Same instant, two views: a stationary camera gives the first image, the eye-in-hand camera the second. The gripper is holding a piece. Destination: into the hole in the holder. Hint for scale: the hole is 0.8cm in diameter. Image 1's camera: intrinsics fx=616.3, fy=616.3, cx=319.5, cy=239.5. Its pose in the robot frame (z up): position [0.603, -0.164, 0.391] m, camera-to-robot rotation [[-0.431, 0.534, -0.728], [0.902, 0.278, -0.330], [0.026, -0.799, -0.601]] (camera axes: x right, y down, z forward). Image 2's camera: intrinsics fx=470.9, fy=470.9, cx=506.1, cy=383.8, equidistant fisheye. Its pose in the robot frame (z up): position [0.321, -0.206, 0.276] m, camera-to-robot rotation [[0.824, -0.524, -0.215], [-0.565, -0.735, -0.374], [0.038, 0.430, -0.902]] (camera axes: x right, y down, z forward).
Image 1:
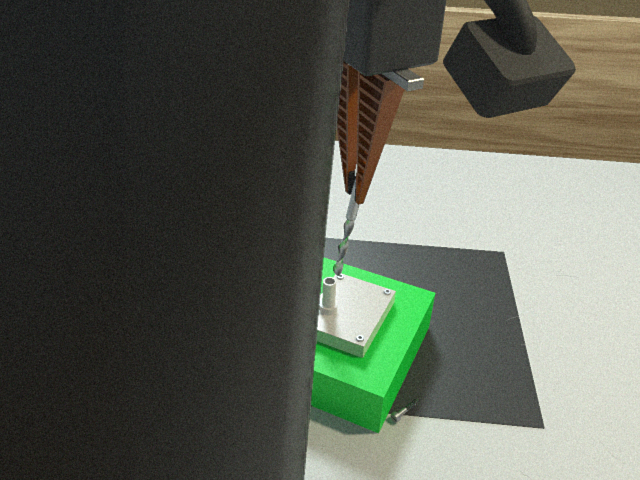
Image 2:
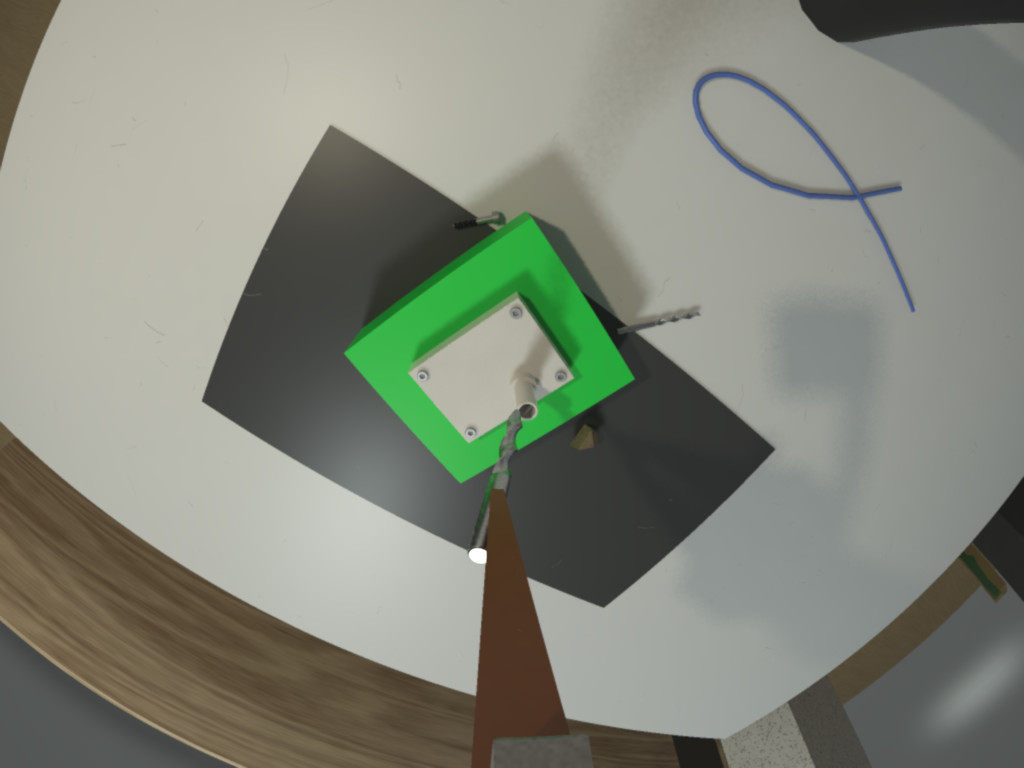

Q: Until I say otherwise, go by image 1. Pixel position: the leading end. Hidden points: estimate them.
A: [336, 273]
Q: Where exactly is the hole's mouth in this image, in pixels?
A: [329, 281]
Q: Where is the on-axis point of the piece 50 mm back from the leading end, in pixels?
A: [350, 217]
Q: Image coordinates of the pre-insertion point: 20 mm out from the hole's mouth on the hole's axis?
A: [330, 260]
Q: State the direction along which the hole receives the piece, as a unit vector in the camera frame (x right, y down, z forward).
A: [-0.03, 0.80, 0.60]
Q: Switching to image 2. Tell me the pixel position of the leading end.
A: [517, 416]
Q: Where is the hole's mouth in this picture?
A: [527, 411]
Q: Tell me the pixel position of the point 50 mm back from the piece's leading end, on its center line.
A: [499, 481]
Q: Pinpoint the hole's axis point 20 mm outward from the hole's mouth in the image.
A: [530, 433]
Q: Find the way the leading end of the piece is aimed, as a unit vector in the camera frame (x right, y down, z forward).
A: [0.15, -0.42, 0.90]
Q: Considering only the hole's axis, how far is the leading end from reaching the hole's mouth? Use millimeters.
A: 6.7 mm
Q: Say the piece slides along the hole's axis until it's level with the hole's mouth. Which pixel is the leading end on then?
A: [516, 409]
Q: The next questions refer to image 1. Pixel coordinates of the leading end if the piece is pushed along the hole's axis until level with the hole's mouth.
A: [336, 280]
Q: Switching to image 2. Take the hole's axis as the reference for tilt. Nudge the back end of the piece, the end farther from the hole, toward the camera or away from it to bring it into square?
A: Away from it
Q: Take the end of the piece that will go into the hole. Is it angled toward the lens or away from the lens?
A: Away from the lens
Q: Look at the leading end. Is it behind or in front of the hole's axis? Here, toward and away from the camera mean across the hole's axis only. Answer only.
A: in front
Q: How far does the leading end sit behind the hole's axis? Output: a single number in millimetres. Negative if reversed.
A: -1.9
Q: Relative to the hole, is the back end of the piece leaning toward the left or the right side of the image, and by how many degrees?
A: Toward the left side, 10 degrees
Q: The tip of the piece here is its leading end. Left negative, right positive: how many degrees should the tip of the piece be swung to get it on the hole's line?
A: -10°
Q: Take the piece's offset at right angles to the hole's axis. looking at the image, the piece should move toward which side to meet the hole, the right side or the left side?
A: the right side
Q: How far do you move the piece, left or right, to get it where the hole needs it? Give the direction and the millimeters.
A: 4.9 mm right
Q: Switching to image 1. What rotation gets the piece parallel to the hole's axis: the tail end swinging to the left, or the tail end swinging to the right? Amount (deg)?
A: left, 9°
